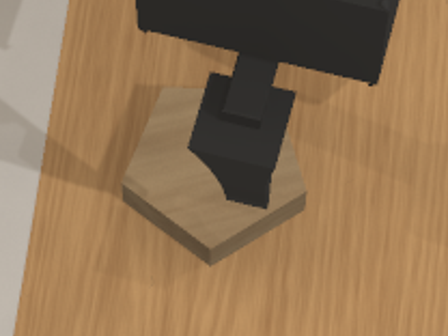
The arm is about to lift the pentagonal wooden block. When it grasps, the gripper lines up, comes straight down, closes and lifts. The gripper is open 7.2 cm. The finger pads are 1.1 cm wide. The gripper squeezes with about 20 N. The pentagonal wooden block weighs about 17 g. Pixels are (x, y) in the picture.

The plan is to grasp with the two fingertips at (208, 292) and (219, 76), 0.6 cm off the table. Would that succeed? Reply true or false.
true
